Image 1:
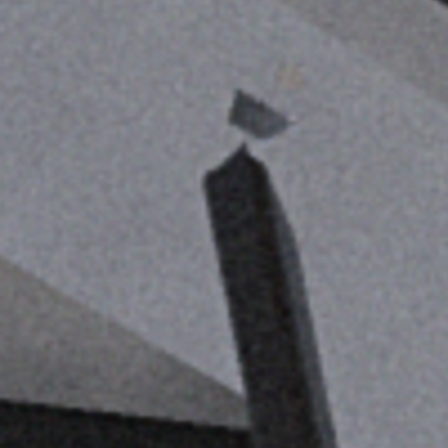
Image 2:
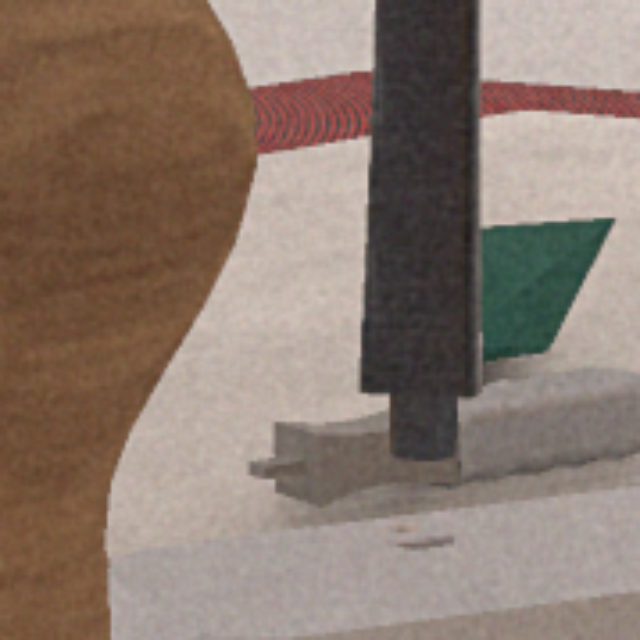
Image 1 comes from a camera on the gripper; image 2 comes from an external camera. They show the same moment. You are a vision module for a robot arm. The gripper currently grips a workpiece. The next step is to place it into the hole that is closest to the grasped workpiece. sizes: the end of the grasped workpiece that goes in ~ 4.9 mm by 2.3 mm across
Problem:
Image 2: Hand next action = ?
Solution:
Swing the workpiece's rear end 2.6° to the left, pivoting on its tip. Turn it 35.6° anticlockwise, as seen from its rear end. Shift the workpiece 1.4 mm further from the camera. Then push it straight in.
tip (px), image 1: [241, 174]
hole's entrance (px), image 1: [256, 120]
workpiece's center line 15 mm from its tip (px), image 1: [268, 307]
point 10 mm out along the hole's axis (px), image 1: [266, 196]
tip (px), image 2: [419, 457]
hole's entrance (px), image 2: [427, 542]
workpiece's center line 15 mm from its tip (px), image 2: [423, 246]
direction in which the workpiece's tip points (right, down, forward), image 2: [0.00, 0.98, 0.21]
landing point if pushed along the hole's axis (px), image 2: [421, 547]
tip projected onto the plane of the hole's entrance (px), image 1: [236, 125]
